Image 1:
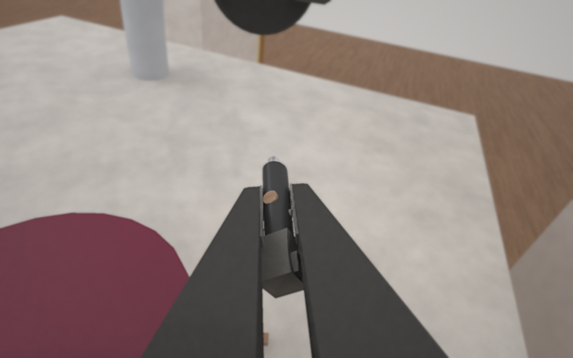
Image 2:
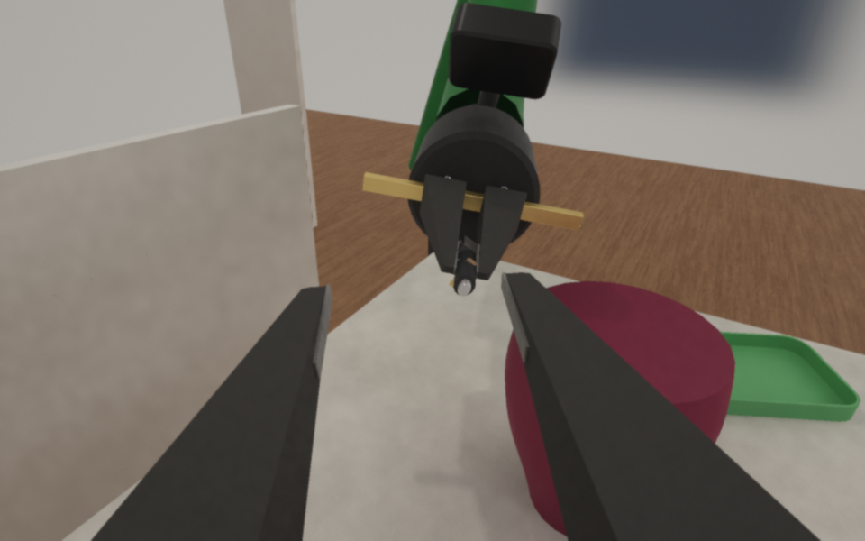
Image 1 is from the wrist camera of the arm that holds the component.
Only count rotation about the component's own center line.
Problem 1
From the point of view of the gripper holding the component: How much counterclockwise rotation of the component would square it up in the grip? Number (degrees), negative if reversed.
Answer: -25
